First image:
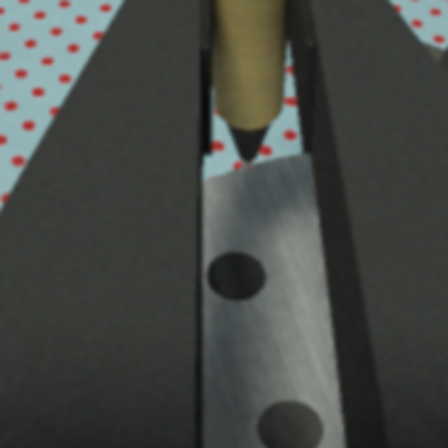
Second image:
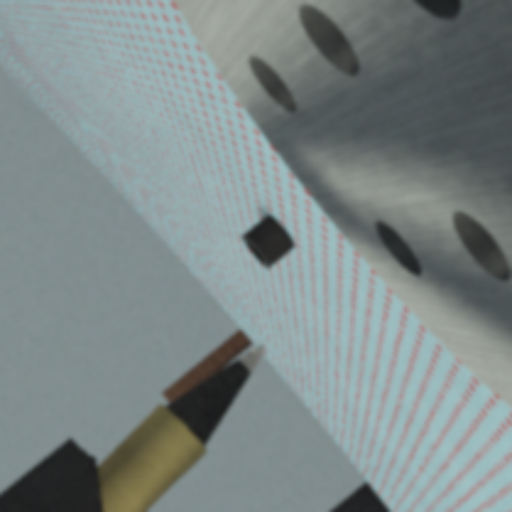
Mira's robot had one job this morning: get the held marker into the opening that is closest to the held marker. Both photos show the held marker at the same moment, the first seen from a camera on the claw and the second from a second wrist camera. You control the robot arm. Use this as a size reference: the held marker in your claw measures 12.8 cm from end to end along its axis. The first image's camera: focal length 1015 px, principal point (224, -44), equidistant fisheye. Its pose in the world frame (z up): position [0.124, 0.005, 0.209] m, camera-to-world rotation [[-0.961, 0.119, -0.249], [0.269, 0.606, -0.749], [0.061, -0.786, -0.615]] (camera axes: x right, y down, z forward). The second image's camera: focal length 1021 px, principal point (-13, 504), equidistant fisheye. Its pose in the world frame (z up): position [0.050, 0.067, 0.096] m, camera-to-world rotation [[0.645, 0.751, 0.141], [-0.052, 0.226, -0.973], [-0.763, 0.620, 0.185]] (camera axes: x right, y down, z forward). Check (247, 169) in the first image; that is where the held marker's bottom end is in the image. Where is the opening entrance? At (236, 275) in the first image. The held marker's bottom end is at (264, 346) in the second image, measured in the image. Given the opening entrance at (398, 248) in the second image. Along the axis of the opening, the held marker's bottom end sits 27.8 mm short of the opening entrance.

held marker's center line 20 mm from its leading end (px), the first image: (249, 97)
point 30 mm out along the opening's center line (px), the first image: (248, 177)
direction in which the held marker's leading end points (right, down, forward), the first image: [0.01, 0.73, 0.68]
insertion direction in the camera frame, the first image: [-0.06, 0.79, 0.61]
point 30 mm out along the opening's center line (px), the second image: (261, 361)
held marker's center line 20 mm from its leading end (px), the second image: (179, 431)
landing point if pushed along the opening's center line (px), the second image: (388, 244)
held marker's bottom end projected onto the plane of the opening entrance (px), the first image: (236, 261)
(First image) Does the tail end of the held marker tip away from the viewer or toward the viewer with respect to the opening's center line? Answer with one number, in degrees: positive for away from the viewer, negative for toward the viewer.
-6
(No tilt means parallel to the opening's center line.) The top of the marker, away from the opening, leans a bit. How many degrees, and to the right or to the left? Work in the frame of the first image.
3° to the left
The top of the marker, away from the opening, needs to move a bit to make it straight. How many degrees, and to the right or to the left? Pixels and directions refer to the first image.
3° to the right
